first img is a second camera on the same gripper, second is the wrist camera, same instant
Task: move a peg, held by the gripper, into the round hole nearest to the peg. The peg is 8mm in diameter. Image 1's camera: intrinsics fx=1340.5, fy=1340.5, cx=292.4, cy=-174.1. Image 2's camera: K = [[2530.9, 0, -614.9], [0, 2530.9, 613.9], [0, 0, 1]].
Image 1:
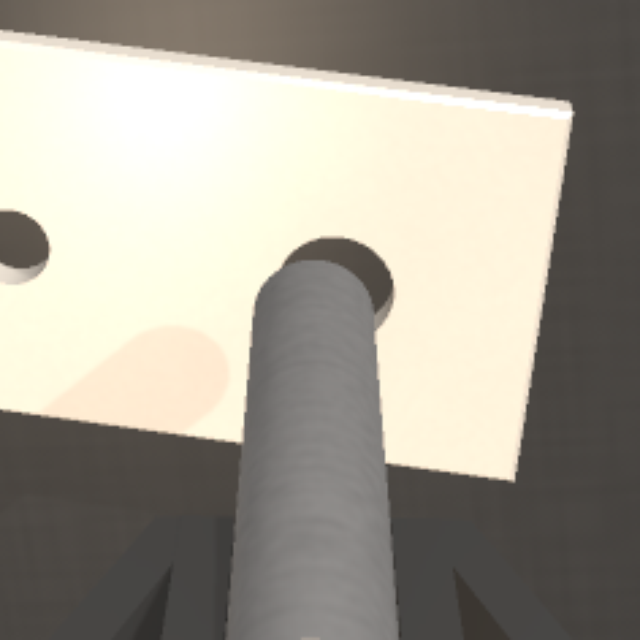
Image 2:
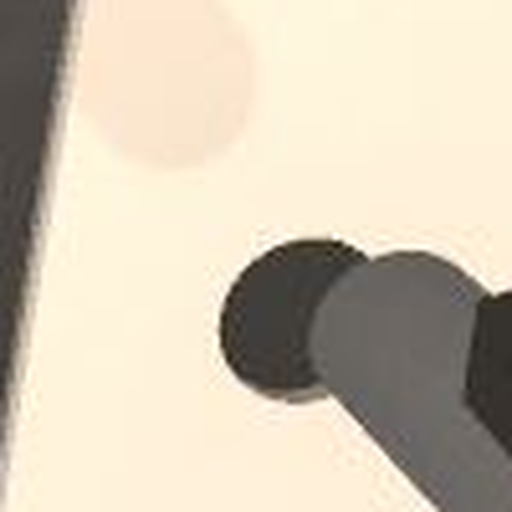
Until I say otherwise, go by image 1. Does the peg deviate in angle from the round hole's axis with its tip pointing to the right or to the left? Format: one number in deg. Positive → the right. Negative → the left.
-3
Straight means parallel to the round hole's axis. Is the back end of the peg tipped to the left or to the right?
right
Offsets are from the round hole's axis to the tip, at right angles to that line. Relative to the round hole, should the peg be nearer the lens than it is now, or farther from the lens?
Farther
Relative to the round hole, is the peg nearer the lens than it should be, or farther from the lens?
Nearer
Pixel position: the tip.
(313, 315)
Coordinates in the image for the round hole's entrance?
(335, 290)
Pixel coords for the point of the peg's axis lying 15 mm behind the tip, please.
(312, 462)
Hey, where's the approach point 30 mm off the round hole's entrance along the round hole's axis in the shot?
(310, 617)
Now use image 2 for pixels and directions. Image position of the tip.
(396, 333)
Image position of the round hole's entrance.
(305, 321)
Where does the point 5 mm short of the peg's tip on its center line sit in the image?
(432, 367)
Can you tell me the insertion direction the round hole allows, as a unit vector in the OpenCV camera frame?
[0.06, -0.36, 0.93]
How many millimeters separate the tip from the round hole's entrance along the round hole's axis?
6.8 mm
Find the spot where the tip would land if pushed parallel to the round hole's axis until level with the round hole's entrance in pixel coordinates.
(354, 297)
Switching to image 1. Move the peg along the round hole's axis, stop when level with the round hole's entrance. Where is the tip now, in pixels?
(318, 261)
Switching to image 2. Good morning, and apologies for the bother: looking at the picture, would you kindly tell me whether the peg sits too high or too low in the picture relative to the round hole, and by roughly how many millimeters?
Too high, by 1.3 mm
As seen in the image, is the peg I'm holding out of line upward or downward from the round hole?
upward
